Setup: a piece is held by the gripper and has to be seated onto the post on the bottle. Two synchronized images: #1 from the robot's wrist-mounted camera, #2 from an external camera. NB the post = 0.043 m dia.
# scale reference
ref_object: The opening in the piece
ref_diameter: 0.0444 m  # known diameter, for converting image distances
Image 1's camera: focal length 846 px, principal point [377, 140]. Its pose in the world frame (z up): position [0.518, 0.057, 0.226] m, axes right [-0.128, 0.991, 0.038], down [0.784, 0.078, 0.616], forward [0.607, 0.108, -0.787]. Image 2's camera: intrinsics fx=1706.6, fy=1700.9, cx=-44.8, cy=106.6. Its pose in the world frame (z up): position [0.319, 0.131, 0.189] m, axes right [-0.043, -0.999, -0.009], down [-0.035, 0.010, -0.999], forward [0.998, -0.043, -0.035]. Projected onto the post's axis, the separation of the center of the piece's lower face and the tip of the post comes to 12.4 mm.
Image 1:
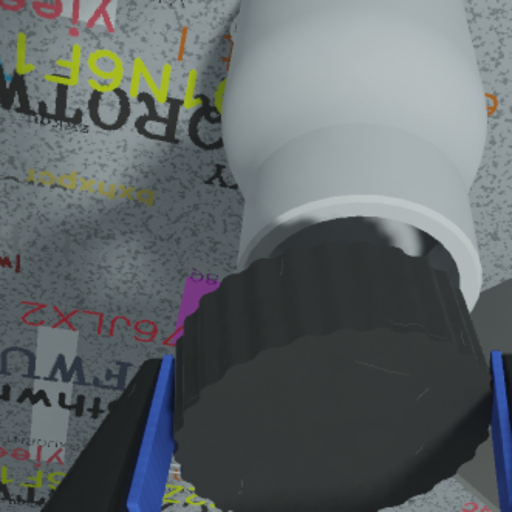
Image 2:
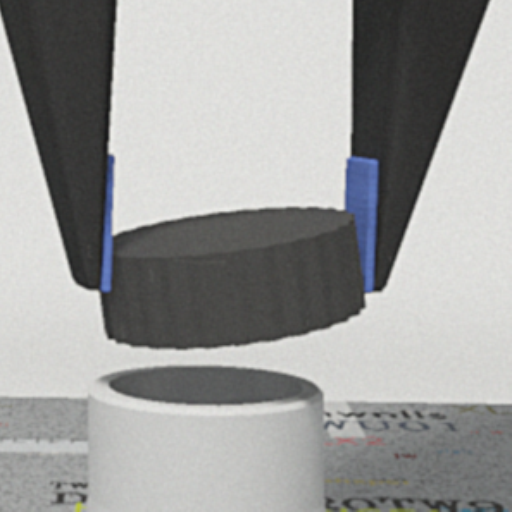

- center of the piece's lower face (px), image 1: [326, 348]
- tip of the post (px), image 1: [359, 290]
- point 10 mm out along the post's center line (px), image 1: [360, 335]
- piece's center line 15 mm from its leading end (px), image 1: [339, 428]
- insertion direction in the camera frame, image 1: [-0.04, -0.62, 0.79]
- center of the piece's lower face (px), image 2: [234, 317]
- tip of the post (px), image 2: [204, 385]
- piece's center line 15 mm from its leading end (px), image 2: [223, 237]
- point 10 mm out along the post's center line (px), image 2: [204, 331]
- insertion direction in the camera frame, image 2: [0.01, 1.00, 0.04]
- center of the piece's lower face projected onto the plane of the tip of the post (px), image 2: [234, 384]
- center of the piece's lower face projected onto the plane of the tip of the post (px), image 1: [326, 290]
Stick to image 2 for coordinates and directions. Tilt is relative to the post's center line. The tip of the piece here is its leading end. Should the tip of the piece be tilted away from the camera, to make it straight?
No
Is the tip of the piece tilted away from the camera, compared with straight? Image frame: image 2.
Yes
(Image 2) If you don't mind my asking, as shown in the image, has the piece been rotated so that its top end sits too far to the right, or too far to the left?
Its top end sits 7° too far to the left.
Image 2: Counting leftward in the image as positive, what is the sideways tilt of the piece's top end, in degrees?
7°
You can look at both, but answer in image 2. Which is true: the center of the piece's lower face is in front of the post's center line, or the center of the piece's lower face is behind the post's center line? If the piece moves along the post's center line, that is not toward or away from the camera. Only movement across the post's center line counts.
behind
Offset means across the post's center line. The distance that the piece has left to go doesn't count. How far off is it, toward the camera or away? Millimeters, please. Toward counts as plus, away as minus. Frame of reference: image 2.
-1.8 mm
